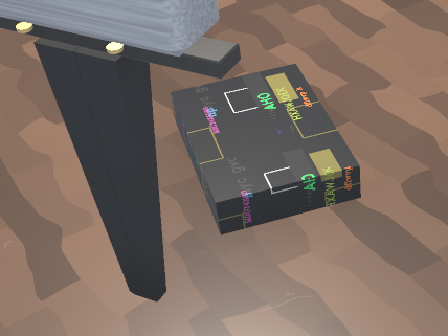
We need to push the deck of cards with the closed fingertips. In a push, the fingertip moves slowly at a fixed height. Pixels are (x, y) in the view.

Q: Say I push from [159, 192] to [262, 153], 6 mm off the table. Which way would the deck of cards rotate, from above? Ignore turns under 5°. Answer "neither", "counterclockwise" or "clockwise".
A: counterclockwise

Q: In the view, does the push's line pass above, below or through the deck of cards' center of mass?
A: Below it

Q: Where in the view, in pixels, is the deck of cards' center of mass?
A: [261, 142]

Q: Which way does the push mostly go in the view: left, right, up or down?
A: right
